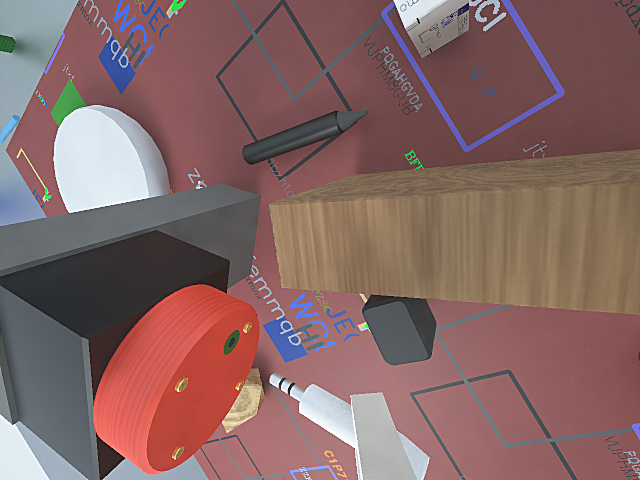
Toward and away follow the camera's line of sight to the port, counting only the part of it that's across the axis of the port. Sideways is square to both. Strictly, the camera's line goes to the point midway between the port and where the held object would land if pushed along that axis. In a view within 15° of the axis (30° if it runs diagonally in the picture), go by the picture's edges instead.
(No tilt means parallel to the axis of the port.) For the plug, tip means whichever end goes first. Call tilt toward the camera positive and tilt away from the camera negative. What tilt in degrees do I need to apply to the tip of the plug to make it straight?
+14°
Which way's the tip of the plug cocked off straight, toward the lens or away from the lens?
Away
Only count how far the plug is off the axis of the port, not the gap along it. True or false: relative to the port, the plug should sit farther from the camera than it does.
True
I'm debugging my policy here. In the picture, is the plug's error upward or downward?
Downward
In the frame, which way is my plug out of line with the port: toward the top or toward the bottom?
bottom
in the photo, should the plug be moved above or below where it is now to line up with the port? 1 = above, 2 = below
1
